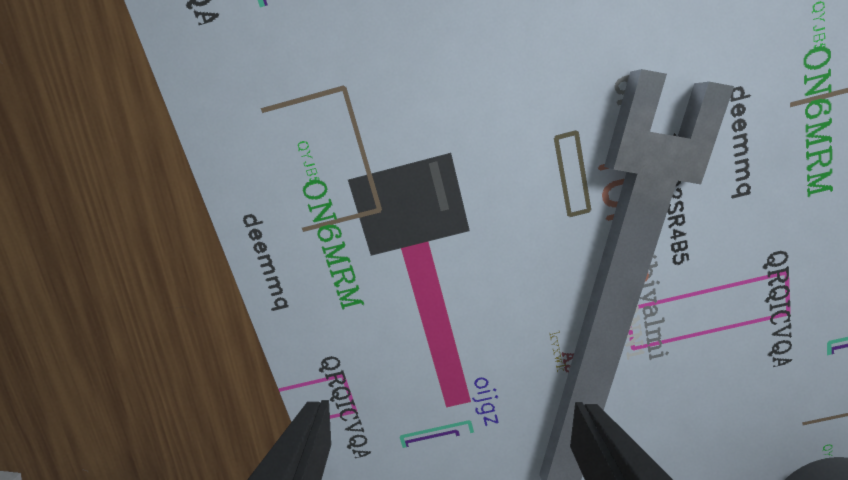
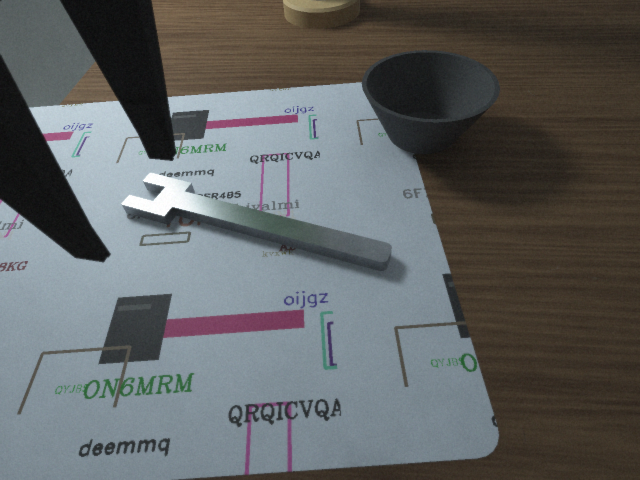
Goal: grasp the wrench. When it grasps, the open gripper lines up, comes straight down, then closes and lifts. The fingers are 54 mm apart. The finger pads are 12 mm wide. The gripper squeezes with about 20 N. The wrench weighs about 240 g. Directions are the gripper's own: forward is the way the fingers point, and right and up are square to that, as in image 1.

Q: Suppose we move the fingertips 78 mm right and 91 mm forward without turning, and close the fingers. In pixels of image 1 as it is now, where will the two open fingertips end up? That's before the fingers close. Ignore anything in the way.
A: (559, 279) and (687, 280)

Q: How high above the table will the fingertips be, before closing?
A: 3 mm

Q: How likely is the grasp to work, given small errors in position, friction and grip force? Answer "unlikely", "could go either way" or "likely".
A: likely

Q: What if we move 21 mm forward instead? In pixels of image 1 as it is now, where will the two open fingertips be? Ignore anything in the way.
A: (346, 371) and (547, 372)

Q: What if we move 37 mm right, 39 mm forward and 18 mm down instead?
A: (472, 390) and (641, 391)

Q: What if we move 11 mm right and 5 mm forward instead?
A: (383, 408) and (613, 410)

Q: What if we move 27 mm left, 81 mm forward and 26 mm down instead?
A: (306, 345) and (437, 347)

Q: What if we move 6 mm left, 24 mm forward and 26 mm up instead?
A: (322, 274) and (531, 276)

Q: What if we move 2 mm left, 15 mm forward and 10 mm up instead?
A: (333, 345) and (548, 347)

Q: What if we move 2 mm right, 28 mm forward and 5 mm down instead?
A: (358, 371) and (546, 372)
